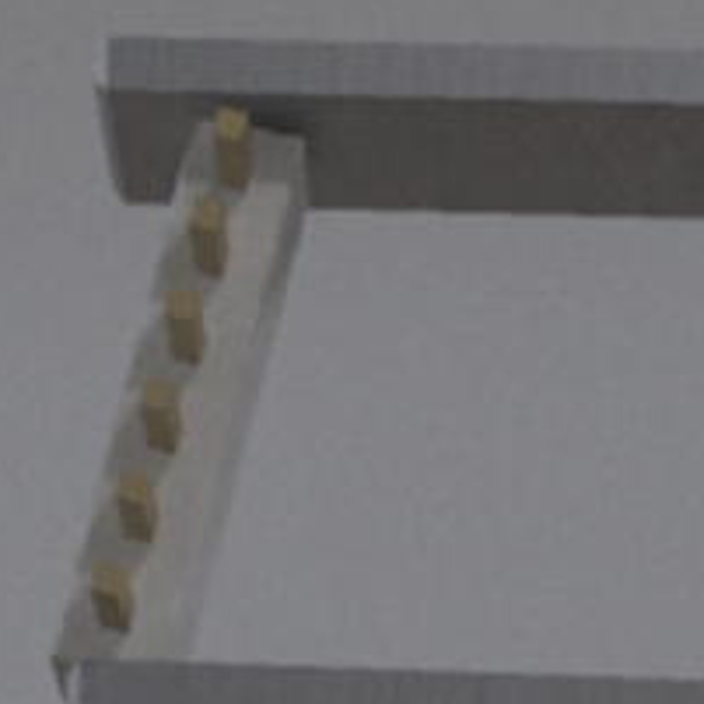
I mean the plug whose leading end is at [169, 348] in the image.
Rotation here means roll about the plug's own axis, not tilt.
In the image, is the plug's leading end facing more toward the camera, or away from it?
toward
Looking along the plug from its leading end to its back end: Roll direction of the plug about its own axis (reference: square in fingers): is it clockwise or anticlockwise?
clockwise
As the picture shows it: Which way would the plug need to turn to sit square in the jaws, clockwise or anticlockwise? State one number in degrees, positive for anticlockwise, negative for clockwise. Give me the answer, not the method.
12
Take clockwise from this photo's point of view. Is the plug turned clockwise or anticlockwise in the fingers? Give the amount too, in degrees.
clockwise, 12°
